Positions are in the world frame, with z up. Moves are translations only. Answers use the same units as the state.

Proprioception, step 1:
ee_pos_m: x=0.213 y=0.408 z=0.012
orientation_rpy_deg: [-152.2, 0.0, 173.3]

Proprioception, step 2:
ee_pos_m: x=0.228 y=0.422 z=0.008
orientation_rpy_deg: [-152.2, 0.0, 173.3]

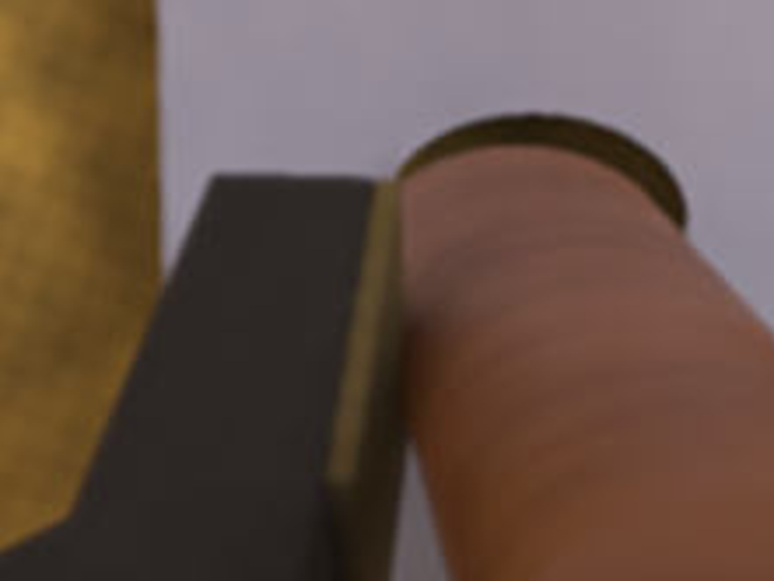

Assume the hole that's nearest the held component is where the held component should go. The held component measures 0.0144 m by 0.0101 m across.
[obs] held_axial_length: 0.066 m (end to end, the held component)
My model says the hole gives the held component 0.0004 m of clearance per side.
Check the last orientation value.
[-152.2, 0.0, 173.3]

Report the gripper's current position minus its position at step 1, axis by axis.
x=0.015 y=0.014 z=-0.004

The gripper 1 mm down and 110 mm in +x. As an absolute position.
x=0.338 y=0.422 z=0.007
